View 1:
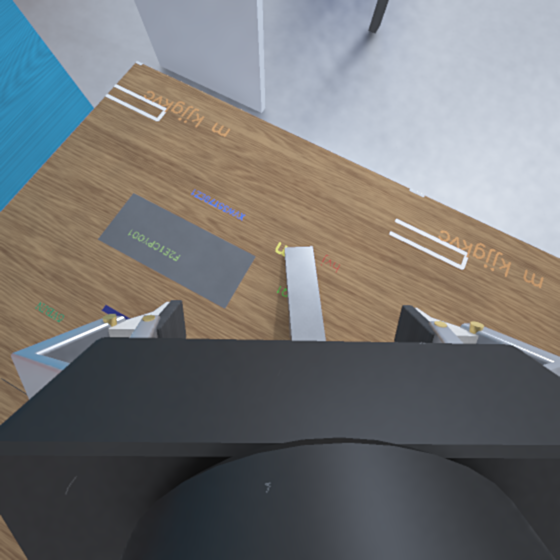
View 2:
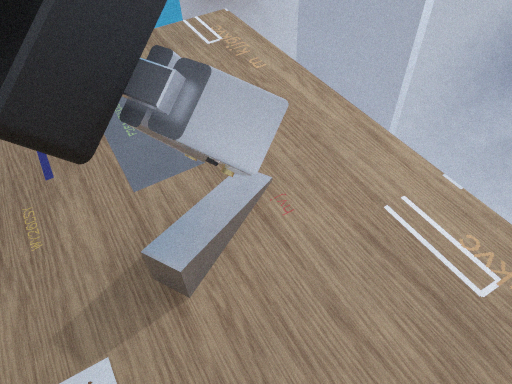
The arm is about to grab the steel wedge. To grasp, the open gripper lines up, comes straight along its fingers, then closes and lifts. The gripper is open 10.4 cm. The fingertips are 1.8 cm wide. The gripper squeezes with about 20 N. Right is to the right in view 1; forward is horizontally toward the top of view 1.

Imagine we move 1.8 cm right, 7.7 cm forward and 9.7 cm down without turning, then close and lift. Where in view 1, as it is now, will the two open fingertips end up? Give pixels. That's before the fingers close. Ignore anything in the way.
(245, 245) and (356, 248)

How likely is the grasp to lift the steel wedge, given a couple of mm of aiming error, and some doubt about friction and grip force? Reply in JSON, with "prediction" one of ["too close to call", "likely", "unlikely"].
{"prediction": "unlikely"}
